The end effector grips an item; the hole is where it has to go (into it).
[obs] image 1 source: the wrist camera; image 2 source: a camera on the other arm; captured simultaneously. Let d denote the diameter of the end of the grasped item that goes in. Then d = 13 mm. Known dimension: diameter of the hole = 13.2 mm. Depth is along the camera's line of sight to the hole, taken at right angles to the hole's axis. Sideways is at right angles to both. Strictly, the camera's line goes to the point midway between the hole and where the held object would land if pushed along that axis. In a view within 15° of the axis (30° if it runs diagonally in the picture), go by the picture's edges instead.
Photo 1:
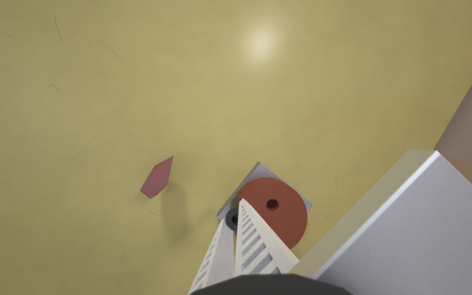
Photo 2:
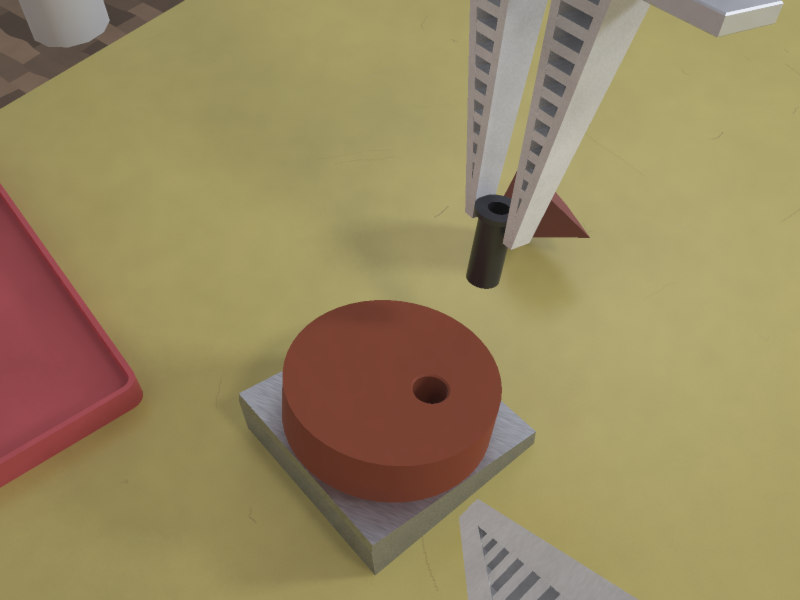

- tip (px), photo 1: (237, 204)
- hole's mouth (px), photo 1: (272, 205)
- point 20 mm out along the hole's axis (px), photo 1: (277, 213)
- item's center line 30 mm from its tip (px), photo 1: (237, 218)
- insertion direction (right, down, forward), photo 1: [-0.05, -0.03, 1.00]
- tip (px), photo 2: (482, 277)
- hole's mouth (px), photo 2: (430, 388)
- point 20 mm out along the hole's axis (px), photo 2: (437, 351)
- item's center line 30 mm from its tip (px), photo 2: (497, 212)
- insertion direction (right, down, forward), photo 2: [-0.10, 0.73, 0.68]
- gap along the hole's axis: 23.9 mm
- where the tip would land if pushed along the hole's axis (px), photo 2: (472, 322)
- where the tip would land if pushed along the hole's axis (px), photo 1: (235, 196)
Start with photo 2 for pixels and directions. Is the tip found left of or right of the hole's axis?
right
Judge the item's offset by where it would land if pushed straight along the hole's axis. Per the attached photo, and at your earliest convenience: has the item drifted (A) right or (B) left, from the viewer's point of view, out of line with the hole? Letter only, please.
A
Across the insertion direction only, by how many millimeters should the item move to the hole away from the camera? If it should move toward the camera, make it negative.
-39.2 mm
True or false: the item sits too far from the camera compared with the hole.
True
